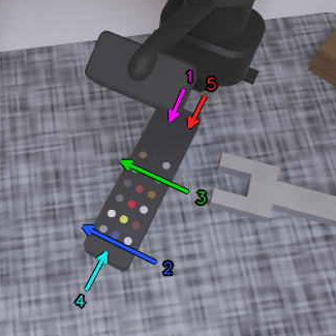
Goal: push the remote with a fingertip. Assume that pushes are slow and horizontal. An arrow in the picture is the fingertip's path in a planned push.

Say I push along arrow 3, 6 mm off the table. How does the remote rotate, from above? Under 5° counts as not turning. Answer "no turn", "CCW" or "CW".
CCW
